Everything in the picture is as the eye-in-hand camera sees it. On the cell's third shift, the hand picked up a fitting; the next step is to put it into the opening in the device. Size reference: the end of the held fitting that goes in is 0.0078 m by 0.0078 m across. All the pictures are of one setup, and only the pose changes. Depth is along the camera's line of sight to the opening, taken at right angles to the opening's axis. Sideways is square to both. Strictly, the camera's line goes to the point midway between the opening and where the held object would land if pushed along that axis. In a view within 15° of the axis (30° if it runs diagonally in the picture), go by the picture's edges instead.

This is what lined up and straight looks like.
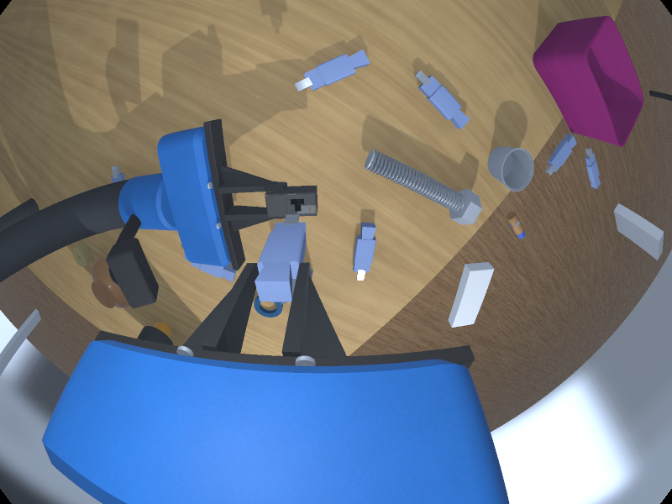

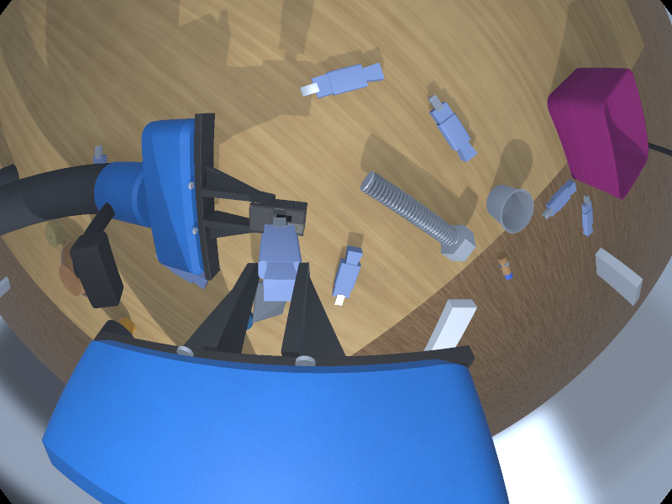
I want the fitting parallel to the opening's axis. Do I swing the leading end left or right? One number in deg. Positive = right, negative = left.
+9
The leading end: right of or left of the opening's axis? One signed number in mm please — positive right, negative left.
-2.3
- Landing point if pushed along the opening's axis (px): (279, 221)

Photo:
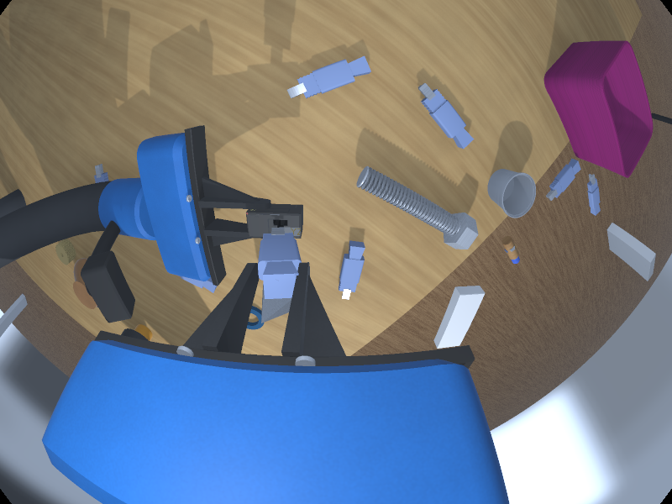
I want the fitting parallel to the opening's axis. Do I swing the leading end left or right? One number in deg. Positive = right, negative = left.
+7
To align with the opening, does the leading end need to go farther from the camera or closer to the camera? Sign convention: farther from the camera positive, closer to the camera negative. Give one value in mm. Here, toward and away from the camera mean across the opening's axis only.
-2.2
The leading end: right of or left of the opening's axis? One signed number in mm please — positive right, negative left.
-0.1
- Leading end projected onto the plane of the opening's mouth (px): (279, 229)

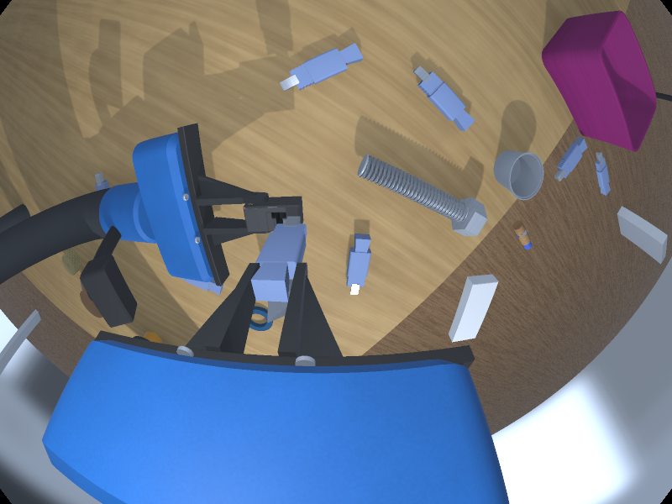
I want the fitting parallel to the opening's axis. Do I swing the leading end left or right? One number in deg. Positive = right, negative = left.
-2
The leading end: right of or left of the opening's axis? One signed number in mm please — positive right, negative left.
+9.5
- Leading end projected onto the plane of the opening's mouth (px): (294, 221)

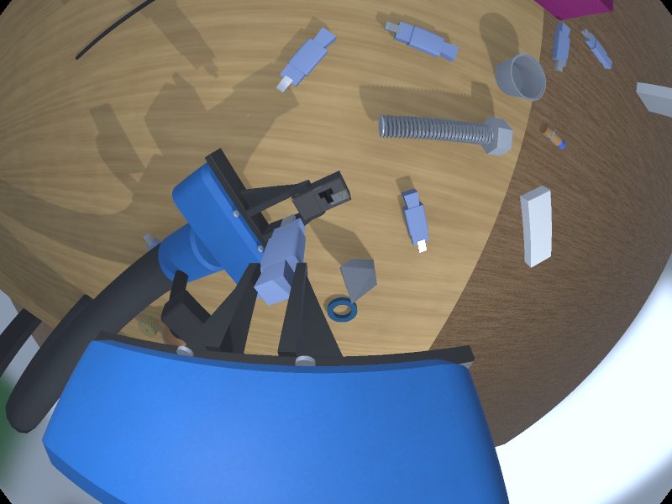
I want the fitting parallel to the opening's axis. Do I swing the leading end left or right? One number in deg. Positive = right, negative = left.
+1
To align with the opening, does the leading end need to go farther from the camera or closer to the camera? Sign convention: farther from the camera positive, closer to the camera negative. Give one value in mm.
-13.8
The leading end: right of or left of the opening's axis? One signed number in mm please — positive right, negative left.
-20.1
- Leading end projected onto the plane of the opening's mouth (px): (294, 210)

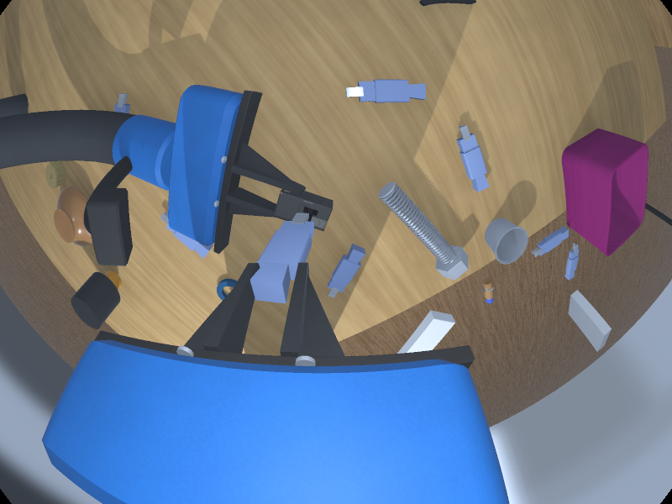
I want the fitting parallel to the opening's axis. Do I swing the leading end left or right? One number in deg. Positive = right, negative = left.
-6
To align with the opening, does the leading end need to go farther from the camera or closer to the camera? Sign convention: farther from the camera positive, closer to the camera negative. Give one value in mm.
+2.5
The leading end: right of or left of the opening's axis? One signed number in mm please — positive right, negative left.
-3.1
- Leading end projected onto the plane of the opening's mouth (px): (305, 210)

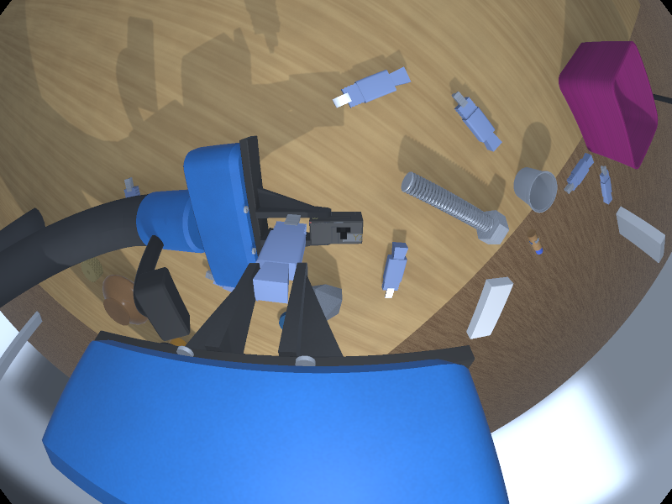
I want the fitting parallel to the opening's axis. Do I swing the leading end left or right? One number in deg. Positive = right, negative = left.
-2
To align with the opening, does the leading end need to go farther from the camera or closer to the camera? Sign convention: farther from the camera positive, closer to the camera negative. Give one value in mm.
+11.9
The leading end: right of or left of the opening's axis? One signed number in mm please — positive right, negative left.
-32.5
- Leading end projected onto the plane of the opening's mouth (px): (295, 213)

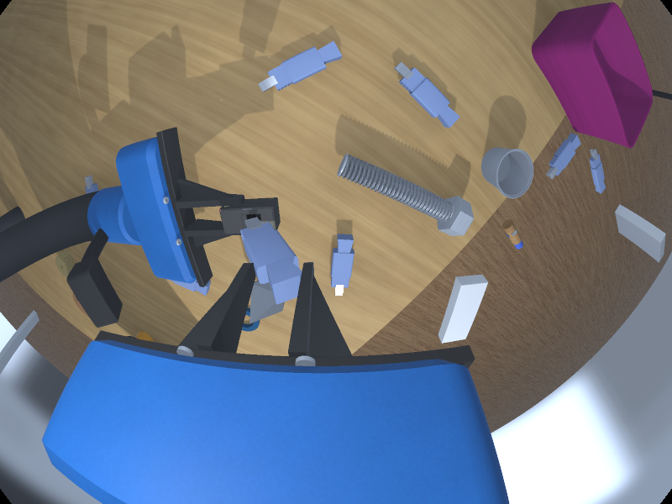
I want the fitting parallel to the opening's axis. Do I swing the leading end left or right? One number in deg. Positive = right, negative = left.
+24
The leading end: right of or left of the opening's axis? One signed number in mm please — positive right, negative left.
-0.4
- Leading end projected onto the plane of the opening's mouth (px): (253, 221)
